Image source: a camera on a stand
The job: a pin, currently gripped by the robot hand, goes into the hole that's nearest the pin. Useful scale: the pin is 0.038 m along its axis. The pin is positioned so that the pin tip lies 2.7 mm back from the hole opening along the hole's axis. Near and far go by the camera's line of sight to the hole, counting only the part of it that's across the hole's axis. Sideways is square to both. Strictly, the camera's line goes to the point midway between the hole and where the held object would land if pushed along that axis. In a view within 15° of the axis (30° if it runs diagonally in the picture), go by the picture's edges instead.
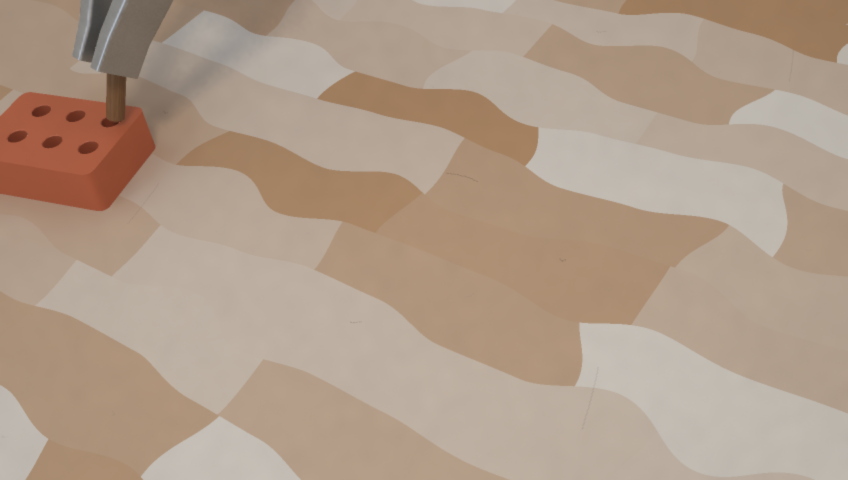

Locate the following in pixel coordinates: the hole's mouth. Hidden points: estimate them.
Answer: [110, 120]
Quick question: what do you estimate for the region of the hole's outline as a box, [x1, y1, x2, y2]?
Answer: [101, 114, 120, 126]
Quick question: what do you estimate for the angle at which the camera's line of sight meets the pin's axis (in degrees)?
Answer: 62°
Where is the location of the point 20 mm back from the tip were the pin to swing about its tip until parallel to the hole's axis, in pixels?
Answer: [100, 82]
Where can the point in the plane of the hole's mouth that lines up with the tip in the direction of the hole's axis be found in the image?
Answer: [117, 124]
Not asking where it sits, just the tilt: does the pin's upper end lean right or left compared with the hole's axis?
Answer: Right
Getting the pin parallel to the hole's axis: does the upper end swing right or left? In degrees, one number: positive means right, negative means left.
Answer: -20
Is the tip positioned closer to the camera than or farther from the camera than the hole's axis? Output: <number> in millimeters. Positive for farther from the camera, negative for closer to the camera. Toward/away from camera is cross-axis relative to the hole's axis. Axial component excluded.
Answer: -4.3
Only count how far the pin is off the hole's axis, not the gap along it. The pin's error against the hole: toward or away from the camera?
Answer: Toward
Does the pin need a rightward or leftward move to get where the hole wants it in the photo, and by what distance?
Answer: Leftward, 2.1 mm
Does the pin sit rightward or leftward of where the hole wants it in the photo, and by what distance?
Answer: Rightward, 2.1 mm
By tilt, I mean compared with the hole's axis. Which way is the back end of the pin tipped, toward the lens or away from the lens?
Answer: Away from the lens
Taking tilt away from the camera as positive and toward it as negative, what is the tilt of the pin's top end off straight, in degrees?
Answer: +4°
